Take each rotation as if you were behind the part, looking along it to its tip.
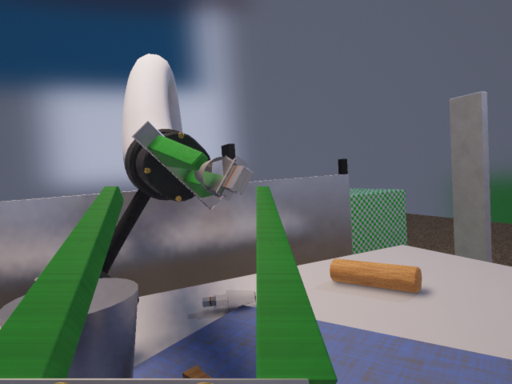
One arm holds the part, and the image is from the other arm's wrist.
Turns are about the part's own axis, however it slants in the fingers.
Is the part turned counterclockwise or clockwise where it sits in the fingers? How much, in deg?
Clockwise, 13.3°
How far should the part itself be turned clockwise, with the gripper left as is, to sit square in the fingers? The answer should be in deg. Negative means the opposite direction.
-13.3
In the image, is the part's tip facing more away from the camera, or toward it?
Toward
